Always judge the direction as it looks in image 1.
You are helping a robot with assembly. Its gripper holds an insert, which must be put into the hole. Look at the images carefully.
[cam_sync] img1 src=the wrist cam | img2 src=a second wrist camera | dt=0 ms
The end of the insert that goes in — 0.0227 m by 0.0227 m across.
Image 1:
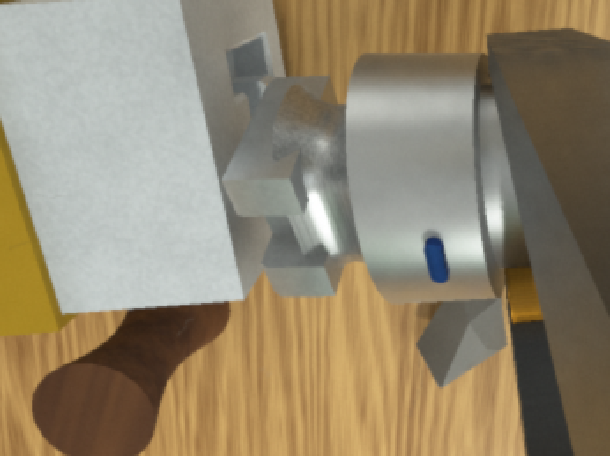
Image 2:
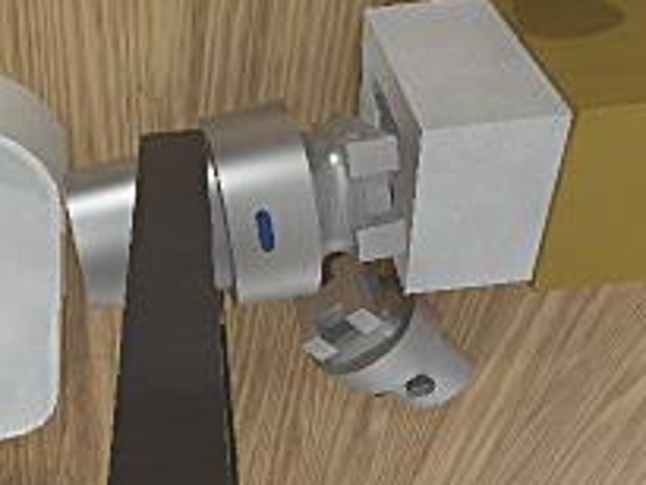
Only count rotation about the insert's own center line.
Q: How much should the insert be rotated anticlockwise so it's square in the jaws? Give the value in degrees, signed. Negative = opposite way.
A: -24
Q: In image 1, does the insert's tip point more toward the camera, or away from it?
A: away
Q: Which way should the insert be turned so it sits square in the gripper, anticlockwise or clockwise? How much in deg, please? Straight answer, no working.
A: clockwise, 24°
